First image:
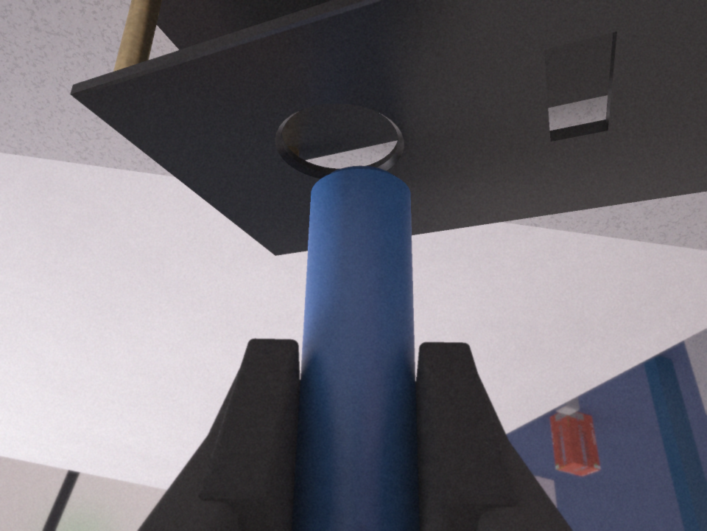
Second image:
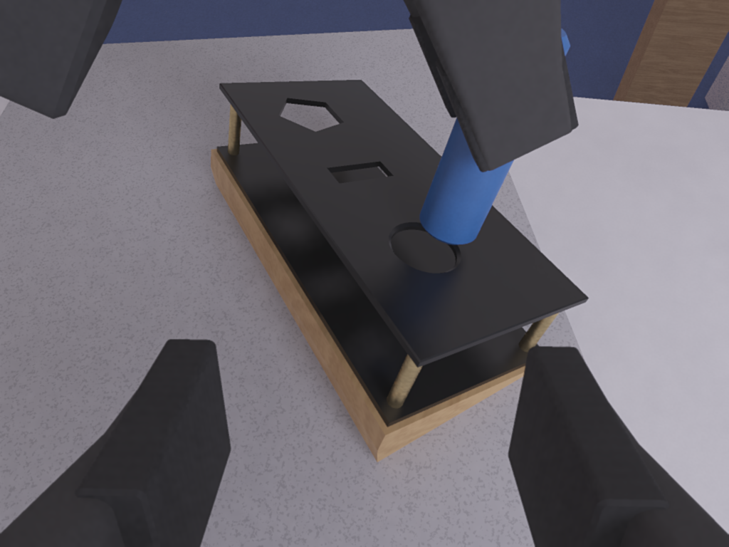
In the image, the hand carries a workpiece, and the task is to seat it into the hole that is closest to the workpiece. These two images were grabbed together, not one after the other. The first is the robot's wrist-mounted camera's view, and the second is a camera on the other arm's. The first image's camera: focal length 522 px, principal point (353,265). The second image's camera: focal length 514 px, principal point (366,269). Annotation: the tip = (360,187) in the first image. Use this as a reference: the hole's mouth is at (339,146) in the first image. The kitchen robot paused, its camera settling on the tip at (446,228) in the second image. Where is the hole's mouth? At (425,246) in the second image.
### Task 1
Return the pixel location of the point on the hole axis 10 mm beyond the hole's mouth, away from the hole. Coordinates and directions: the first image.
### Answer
(338,193)

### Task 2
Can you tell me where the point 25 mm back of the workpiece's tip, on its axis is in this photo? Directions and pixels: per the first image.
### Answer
(359,311)

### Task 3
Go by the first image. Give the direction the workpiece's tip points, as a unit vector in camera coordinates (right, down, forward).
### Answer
[0.02, -0.92, 0.39]

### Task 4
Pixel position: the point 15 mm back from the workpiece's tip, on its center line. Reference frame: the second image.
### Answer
(463,190)

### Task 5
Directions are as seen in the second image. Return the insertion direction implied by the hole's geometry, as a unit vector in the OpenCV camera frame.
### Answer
[-0.23, 0.71, 0.67]

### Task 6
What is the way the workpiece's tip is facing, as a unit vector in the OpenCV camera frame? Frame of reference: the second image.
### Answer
[-0.23, 0.71, 0.67]

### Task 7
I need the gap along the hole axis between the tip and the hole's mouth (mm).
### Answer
4

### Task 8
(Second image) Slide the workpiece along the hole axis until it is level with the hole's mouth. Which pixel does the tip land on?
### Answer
(441,239)

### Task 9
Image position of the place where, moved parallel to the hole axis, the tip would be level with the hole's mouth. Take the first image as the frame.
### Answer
(361,168)

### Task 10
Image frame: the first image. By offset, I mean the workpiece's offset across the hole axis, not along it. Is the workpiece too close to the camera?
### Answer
No.

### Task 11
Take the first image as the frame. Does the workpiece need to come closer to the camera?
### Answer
Yes.

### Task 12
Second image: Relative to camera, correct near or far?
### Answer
Near
